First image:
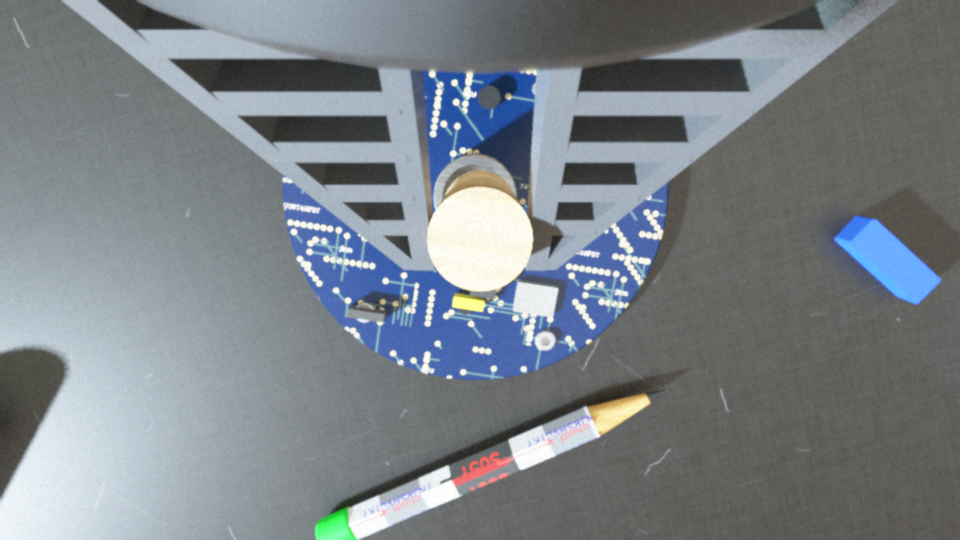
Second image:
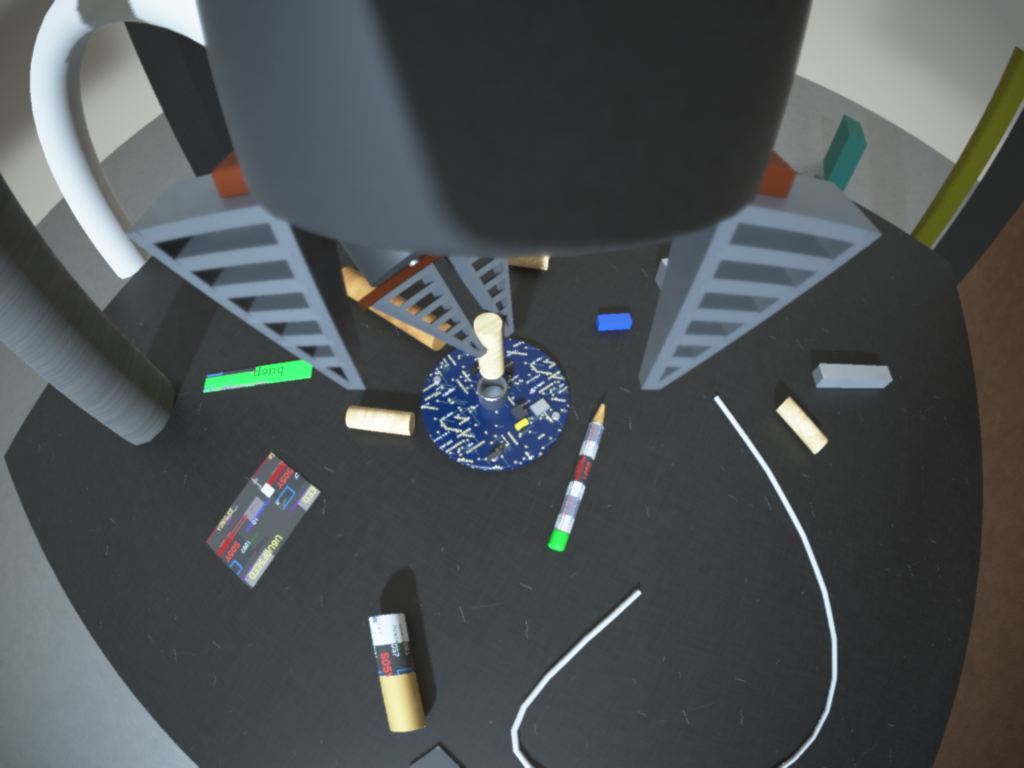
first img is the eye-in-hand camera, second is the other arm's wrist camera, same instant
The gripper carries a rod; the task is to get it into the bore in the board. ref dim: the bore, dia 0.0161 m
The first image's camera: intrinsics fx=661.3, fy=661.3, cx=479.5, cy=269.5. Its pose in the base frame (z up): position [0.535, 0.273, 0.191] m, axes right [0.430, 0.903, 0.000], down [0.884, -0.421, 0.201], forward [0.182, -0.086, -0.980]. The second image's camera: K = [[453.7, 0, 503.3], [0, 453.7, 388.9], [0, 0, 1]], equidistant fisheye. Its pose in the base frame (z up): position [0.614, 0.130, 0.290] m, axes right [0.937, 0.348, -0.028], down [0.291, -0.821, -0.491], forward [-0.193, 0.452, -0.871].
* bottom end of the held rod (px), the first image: (479,206)
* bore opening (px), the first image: (474,197)
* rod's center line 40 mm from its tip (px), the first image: (479,234)
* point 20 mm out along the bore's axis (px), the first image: (474,205)
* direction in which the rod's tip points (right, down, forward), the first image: [0.00, -0.20, 0.98]
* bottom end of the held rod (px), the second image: (492,368)
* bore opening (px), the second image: (492,386)
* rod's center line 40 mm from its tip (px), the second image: (488,330)
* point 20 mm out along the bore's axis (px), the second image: (490,370)
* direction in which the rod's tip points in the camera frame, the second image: [0.03, 0.49, 0.87]
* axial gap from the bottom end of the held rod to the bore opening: 21 mm
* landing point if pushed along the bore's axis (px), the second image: (493,385)
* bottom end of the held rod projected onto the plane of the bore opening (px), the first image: (479,197)

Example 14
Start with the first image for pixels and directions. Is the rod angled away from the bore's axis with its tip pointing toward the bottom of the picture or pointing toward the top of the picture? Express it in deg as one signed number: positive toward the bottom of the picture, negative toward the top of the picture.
0.0
